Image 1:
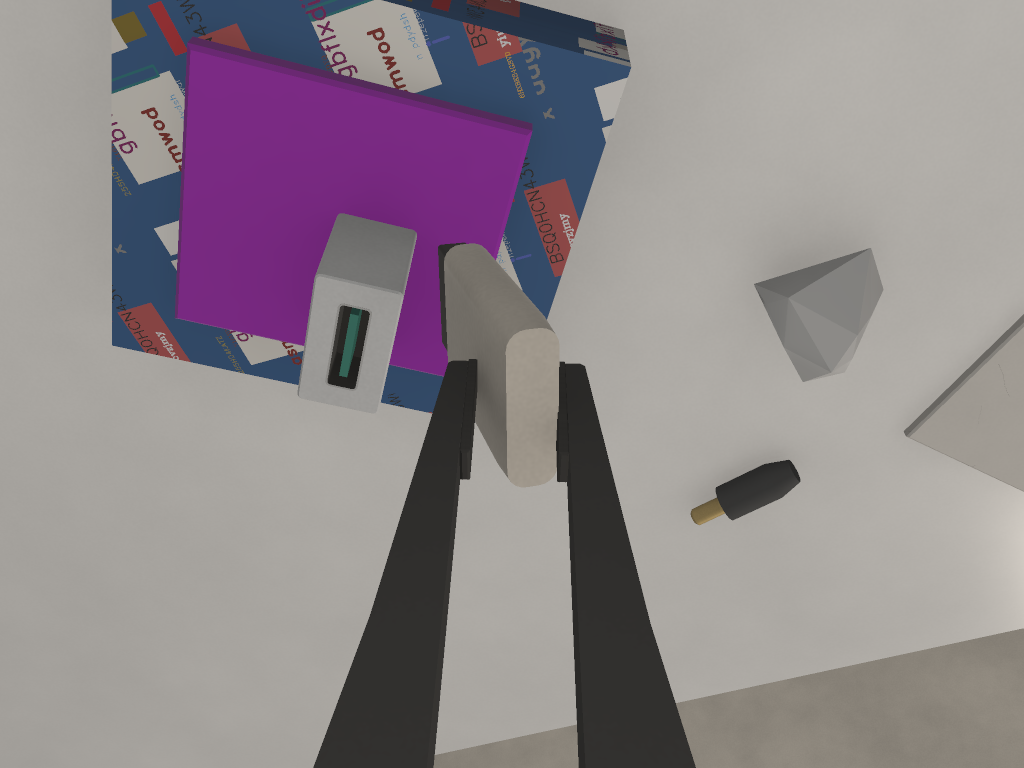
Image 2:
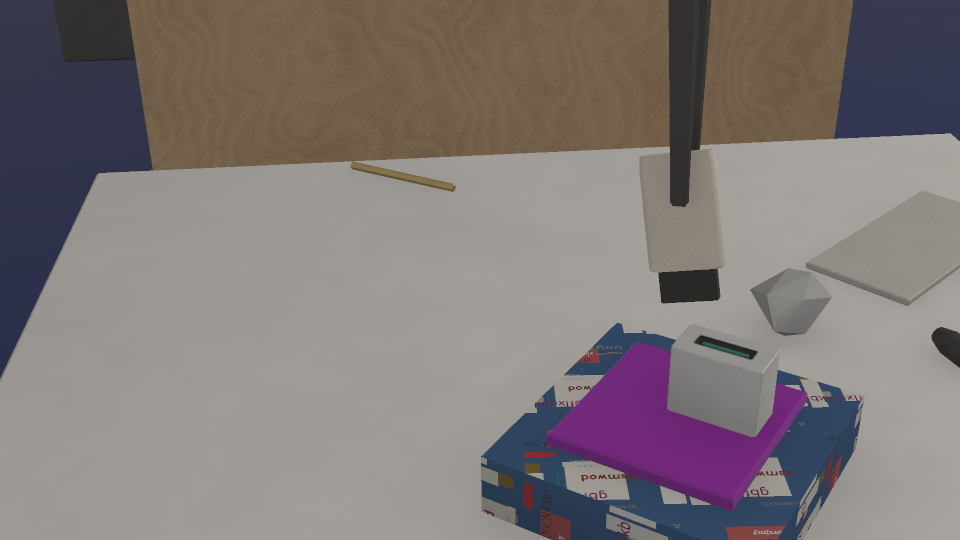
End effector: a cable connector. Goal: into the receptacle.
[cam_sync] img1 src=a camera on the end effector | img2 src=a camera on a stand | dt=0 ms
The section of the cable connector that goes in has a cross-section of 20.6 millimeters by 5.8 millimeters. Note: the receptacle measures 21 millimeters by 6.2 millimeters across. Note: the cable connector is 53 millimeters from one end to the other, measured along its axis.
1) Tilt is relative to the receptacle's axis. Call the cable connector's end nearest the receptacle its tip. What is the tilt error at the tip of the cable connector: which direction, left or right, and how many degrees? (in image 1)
Left, 14°
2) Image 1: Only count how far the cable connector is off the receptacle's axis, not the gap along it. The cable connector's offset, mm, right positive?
18.5 mm
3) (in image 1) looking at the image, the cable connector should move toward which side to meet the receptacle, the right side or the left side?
the left side
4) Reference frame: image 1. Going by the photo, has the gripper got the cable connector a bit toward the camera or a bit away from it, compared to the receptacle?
A bit toward the camera, 20.9 mm.
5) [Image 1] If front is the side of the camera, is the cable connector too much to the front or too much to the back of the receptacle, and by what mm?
Too much to the front, 20.9 mm.
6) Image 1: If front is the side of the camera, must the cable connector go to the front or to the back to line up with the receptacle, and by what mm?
To the back, 20.9 mm.
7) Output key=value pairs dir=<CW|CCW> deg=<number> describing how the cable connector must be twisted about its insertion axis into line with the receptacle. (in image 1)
dir=CW deg=13
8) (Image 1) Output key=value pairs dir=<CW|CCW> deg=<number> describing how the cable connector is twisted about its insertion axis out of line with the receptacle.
dir=CCW deg=13
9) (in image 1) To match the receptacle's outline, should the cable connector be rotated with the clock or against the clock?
with
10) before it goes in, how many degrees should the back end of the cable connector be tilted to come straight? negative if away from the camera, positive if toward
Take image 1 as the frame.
-16°
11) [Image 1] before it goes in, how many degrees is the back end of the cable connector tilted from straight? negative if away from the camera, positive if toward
+16°
